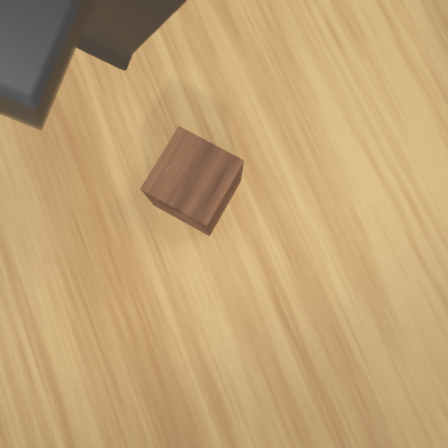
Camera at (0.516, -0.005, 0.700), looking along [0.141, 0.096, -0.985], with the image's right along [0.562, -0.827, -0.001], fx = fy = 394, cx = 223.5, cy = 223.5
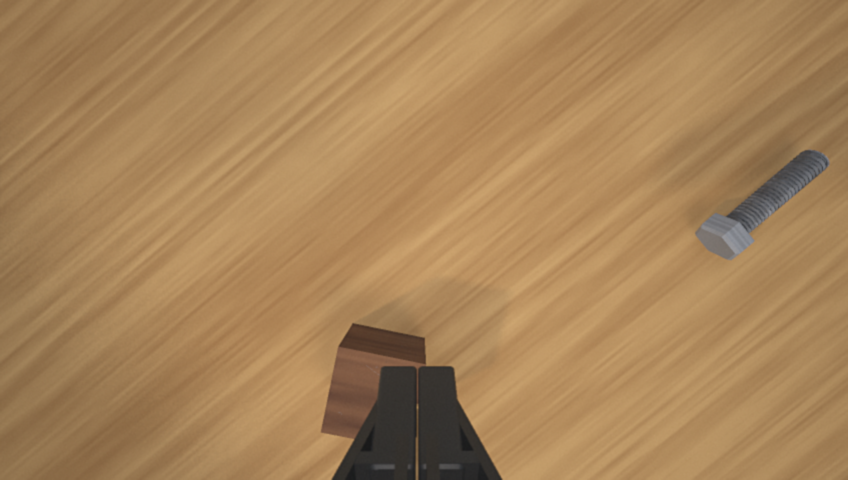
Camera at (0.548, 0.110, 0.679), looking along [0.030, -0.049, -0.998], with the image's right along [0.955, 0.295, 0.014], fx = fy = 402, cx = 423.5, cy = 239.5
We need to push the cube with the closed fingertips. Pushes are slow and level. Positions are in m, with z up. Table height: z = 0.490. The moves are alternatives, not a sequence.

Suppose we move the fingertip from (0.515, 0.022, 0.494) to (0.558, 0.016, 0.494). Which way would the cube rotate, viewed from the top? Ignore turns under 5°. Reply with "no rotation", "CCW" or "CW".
CCW

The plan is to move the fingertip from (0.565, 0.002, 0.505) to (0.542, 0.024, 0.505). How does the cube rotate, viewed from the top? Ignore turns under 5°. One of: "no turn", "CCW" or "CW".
CW

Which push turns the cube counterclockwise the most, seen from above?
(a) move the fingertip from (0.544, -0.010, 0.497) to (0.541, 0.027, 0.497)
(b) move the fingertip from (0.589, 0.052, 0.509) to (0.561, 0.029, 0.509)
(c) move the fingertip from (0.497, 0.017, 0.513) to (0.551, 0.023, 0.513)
(c)

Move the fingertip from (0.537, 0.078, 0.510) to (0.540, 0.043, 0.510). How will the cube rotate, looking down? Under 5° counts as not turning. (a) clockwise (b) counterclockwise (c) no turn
b

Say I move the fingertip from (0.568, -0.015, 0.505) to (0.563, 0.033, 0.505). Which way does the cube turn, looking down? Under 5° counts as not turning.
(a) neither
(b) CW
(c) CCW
c
